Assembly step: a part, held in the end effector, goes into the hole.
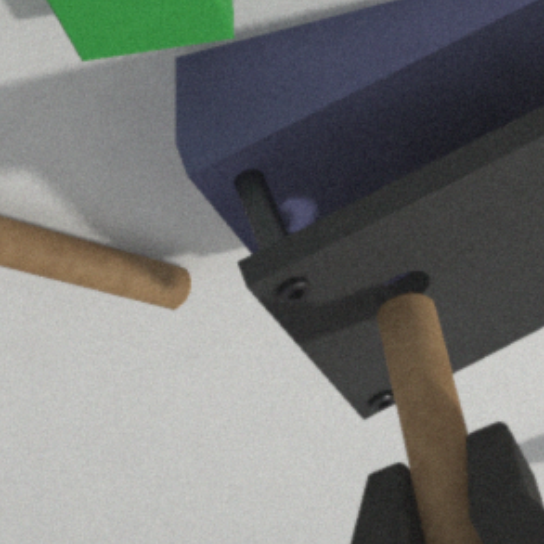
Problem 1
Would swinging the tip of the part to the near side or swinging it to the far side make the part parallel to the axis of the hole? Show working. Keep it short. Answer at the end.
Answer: If it were straight, the part would be seen about 61° from end-on
It's seen about 55° from end-on
Its rear end leans 61 - 55 = 6° to the near side, so its tip points to the far side
Final answer: near side
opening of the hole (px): (402, 290)
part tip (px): (404, 306)
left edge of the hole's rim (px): (375, 303)
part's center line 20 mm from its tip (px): (429, 411)
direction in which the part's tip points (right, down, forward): [-0.22, -0.74, 0.63]
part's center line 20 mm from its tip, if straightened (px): (453, 409)
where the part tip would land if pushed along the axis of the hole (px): (398, 292)
